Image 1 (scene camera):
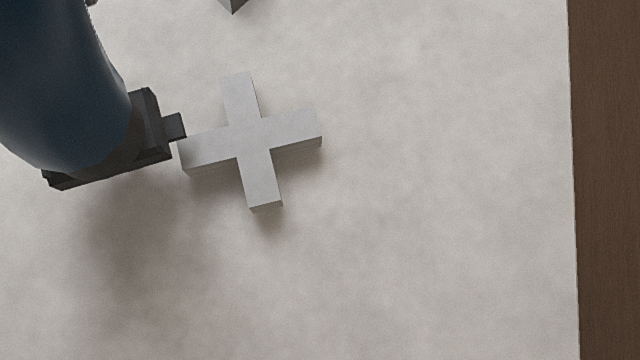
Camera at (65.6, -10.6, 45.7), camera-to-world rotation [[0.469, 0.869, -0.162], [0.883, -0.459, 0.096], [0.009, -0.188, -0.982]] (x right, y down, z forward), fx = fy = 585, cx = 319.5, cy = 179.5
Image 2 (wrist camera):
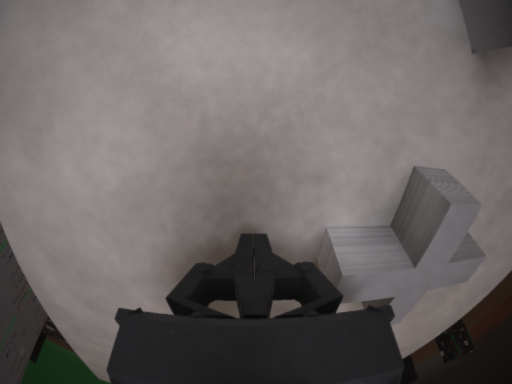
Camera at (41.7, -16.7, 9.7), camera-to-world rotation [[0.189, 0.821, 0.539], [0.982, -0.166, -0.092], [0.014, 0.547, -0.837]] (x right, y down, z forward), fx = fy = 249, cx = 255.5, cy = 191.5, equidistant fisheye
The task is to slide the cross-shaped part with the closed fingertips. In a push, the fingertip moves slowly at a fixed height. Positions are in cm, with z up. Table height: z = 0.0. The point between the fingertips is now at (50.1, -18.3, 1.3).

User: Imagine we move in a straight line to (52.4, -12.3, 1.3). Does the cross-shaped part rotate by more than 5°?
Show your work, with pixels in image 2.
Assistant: The push goes from (253, 246) to (369, 255).
In image 2, it goes mostly right.
The center of mass is at (409, 259). Projected to the push's height, it's at (407, 254).
The push's line passes through the center of mass.
Pushing right, through the center of mass, slides it with almost no turn.
Answer: No.

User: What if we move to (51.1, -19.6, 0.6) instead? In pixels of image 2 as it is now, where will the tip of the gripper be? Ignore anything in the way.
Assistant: (233, 252)
